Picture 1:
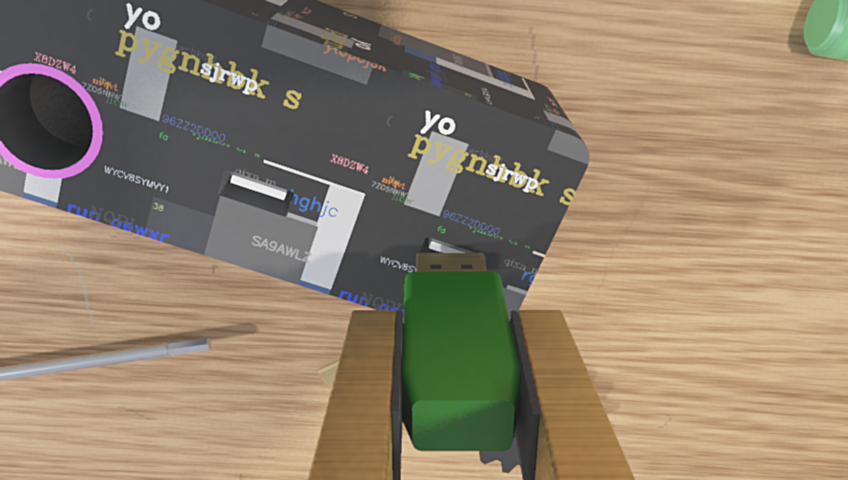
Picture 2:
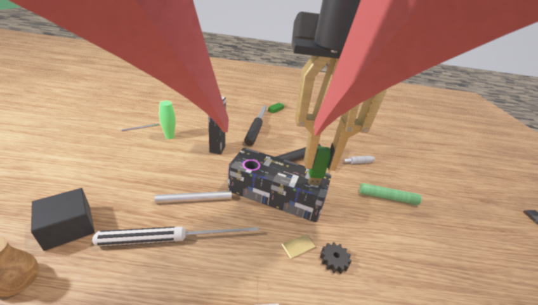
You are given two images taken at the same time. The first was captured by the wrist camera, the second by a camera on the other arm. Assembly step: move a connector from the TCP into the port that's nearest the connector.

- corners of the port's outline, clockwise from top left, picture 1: (426, 236), (490, 258), (480, 281), (416, 260)
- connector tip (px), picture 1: (449, 263)
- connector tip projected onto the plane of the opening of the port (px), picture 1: (449, 259)
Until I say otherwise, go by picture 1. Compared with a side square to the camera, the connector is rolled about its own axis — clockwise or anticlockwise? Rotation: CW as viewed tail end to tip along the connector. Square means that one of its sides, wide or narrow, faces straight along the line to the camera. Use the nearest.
clockwise
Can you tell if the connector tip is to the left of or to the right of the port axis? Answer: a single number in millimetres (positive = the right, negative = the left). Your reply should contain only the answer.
-1
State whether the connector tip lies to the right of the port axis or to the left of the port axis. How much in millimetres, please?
left, 1 mm
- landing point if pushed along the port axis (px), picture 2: (313, 185)
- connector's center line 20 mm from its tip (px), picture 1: (454, 320)
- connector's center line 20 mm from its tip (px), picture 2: (317, 169)
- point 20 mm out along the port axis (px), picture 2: (318, 170)
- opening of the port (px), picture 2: (314, 185)
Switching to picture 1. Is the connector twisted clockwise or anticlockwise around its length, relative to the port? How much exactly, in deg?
anticlockwise, 20°
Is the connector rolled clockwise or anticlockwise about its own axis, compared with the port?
anticlockwise
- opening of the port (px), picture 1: (453, 259)
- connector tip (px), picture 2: (313, 183)
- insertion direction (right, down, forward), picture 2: [-0.11, 0.81, 0.58]
